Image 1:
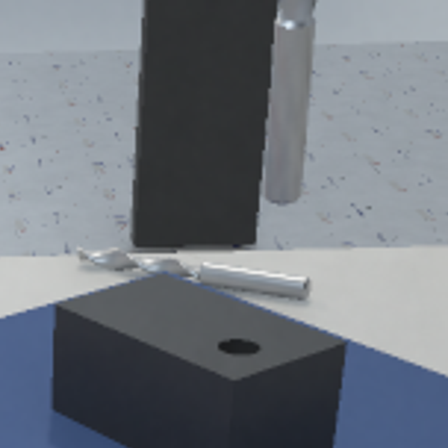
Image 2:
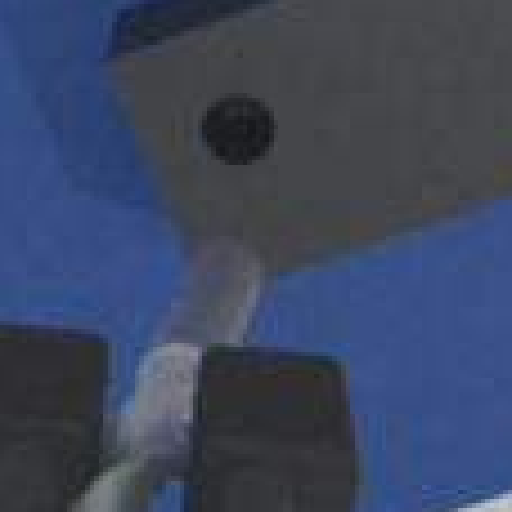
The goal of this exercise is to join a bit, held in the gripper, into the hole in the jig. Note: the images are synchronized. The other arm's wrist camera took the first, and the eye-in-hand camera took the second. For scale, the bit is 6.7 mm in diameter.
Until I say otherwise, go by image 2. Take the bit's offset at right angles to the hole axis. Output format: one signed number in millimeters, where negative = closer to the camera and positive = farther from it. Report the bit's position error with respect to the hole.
5.2
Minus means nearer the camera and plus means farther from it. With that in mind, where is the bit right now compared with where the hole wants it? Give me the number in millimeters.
+5.2 mm
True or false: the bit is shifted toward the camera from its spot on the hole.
False
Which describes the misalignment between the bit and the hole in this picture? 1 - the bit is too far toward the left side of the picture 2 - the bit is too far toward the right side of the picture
1
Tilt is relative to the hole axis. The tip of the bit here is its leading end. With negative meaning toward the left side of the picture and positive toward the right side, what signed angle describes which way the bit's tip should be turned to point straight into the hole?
-6.6°
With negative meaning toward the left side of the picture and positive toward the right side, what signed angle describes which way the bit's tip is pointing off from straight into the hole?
+6.6°
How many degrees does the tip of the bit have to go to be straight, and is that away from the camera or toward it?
5.1°, toward the camera
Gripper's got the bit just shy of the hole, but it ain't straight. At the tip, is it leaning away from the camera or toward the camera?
Away
